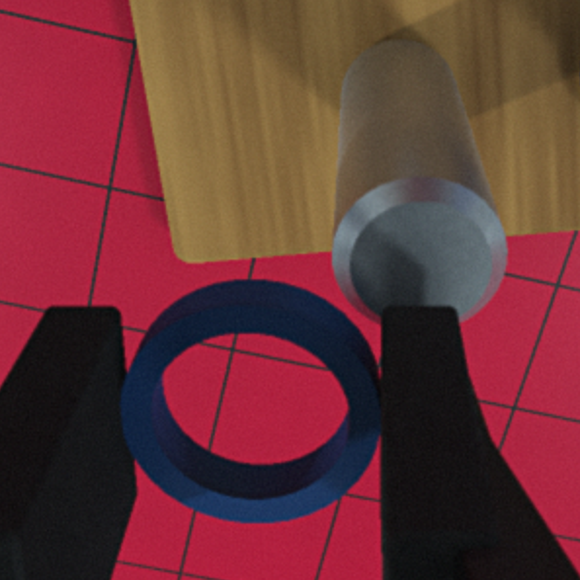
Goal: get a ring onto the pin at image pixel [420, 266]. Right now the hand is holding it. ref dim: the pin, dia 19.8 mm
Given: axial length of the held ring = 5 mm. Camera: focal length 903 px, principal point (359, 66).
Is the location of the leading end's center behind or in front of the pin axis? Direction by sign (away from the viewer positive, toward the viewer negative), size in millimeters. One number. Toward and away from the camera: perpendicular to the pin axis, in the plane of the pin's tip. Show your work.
Leading end at (257, 386), pin at (420, 266)
Gap along the axis ≈ 2.0 mm
Pushed straight on, it lands at (258, 375)
Its miss has a component of 115.2 px away from the viewer
Scale that way ≈ 7.68 px/mm
Offset = 115.2 / 7.68 = 15.0 mm
Answer: 15.0

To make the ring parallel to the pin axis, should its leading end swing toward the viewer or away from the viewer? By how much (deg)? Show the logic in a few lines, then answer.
If it were straight, the ring would be seen about 38° from end-on
It's seen about 38° from end-on
Its rear end leans 38 - 38 = 0°
Answer: 0°

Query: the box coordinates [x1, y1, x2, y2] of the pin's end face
[349, 201, 491, 327]

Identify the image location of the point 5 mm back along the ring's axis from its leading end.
(250, 416)

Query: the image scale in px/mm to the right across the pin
9.0

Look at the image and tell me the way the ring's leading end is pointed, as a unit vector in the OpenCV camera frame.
[0.02, -0.30, 0.95]

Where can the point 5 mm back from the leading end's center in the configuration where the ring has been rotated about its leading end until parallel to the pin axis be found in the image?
(252, 416)
